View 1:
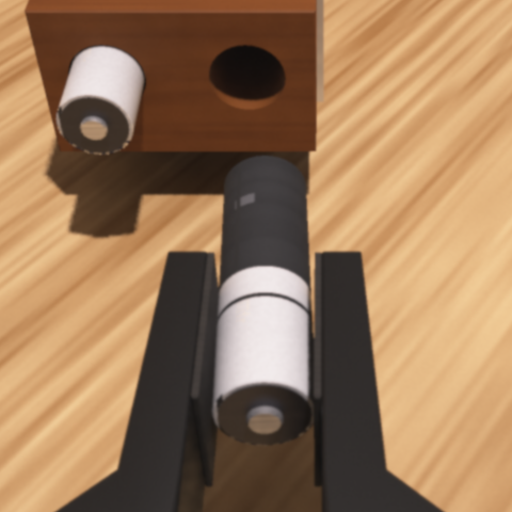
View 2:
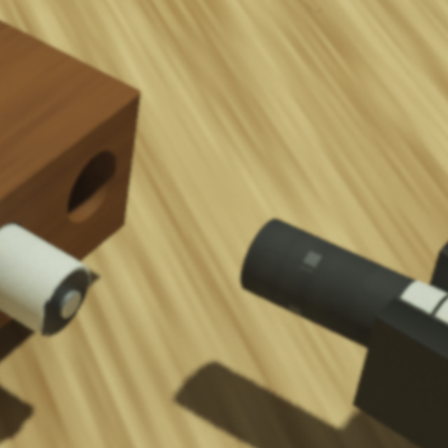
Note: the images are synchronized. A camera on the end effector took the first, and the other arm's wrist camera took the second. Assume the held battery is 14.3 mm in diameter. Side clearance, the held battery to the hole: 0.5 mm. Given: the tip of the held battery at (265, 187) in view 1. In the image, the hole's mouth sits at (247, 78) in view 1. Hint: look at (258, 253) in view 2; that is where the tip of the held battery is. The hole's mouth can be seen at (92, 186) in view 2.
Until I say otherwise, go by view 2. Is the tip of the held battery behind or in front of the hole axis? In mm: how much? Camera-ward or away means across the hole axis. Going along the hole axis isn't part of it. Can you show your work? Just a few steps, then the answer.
View 2: leading end at (258, 253), hole at (92, 186)
View 1: leading end at (265, 187), hole at (247, 78)
Let g be the gap along the axis, d the offset away from view 2's camera, and s the offset downward in view 2
s ≈ -4.0 mm
In view 2 it looks 31.9 mm out along the axis: 0.91 g + 0.42 d = 31.9
In view 1 it looks 4.9 mm across the axis (right is positive): 0.8 d - 0.6 s = 4.9
Solving: g = 33.6 mm, d = 3.1 mm
Answer: Behind, 3.1 mm
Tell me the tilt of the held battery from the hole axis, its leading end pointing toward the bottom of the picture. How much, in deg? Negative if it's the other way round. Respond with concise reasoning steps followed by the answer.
Leading end at (258, 253)
20 mm back along its center line: (360, 300)
If it were straight, that would be at (357, 306)
The difference has a component of 7.2 px toward the top of the picture
At about 5.77 px/mm, that's 7.2 / 5.77 = 1.2 mm
Its tail end leans asin(1.2 / 20) = 3° that way, so its leading end points toward the bottom of the picture
Answer: 3
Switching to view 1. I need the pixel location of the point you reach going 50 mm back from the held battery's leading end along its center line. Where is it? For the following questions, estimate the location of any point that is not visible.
(264, 416)
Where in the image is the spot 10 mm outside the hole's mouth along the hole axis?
(244, 108)
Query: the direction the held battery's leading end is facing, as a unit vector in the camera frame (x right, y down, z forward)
[-0.04, -0.69, 0.73]
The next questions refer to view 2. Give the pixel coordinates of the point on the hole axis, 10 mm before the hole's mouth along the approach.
(135, 210)
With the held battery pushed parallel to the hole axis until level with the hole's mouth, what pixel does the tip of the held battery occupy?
(108, 171)
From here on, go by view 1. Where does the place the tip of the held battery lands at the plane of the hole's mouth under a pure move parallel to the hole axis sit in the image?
(272, 75)
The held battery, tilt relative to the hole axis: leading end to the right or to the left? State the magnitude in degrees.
Left, 2°
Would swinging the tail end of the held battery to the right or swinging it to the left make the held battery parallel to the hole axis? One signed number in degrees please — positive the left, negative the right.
2
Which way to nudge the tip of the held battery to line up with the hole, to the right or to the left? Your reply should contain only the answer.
Left
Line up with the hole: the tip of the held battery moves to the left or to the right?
Left
